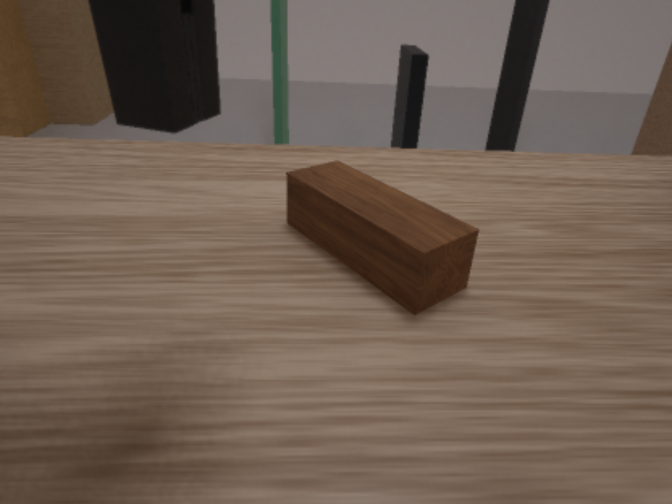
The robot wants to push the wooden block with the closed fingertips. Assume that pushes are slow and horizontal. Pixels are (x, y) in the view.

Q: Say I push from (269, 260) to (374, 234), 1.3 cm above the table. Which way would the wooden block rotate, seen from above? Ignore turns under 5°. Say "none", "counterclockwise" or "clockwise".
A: none
